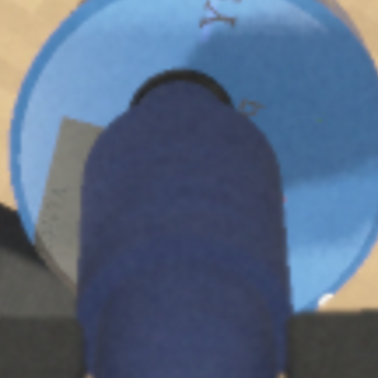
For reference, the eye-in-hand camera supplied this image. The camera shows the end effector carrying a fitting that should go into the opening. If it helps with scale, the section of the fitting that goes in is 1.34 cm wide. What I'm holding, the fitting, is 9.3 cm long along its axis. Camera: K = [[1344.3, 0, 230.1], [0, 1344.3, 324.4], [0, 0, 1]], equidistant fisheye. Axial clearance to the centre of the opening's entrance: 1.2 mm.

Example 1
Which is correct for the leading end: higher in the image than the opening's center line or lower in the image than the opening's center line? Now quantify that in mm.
Lower, 0.1 mm
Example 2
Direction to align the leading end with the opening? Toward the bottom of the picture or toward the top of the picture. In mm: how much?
Up, 0.1 mm
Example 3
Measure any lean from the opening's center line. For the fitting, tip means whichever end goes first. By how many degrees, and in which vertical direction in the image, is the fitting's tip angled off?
8.8° up
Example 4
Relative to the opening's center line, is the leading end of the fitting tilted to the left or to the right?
Left
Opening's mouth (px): (181, 122)
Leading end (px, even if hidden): (180, 124)
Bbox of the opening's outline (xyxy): [132, 74, 230, 169]
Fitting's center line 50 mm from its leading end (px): (184, 304)
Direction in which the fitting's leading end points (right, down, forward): [-0.04, -0.51, 0.86]
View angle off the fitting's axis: 22.0°
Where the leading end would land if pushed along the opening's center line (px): (180, 122)
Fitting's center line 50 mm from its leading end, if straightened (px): (154, 236)
